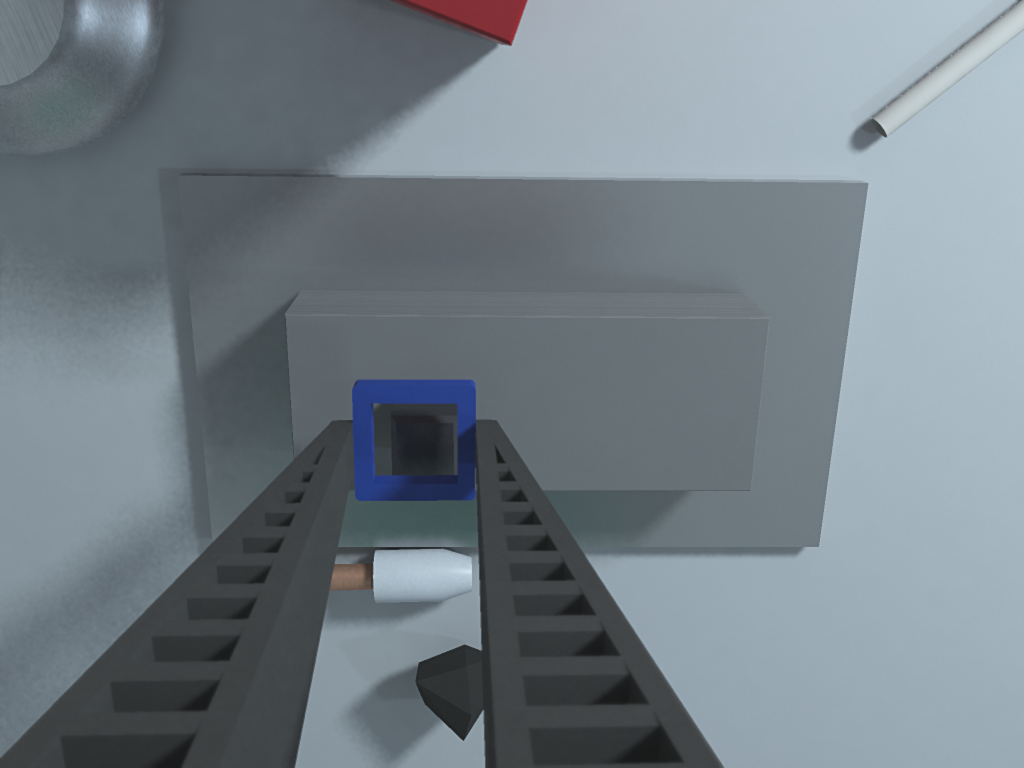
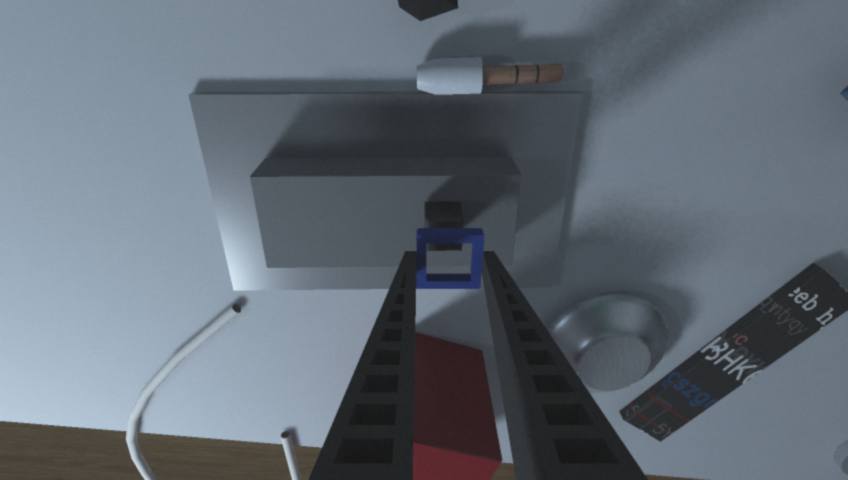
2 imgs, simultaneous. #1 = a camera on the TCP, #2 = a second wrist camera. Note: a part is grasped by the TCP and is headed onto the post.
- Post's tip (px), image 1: [425, 449]
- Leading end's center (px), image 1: [415, 436]
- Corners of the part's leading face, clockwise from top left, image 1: [354, 379], [475, 378], [475, 491], [357, 492]
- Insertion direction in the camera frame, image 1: [-0.03, -0.33, 0.94]
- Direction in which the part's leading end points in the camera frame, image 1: [-0.05, -0.27, 0.96]
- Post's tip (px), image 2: [444, 235]
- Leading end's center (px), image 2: [448, 255]
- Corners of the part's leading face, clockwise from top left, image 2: [416, 227], [483, 227], [479, 281], [416, 281]
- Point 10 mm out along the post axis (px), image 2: [445, 249]
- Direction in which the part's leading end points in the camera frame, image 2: [0.00, -0.54, 0.84]
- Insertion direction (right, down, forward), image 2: [-0.02, -0.48, 0.88]
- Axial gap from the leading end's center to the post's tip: 5.3 mm
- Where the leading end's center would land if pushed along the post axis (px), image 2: [447, 247]
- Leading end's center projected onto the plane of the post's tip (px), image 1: [417, 426]
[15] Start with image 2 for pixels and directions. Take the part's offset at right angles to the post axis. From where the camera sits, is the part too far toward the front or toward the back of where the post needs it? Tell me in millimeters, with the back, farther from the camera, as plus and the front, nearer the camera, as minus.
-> +5.1 mm
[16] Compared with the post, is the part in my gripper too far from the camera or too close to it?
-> It's too far from the camera.
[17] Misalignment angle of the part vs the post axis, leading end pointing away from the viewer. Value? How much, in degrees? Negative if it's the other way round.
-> -4
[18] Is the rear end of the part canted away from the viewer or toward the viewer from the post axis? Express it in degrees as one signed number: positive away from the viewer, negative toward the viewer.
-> 4
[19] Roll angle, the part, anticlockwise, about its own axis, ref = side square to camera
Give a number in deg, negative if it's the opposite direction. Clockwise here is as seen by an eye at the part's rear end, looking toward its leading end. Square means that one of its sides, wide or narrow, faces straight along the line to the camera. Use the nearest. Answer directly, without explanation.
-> -5
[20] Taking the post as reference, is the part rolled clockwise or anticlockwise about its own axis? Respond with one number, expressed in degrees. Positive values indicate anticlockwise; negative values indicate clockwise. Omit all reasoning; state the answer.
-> 0
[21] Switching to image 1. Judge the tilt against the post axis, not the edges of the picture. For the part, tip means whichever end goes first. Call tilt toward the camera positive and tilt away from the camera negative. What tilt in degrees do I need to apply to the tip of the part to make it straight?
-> +4°
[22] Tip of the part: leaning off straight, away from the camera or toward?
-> Away
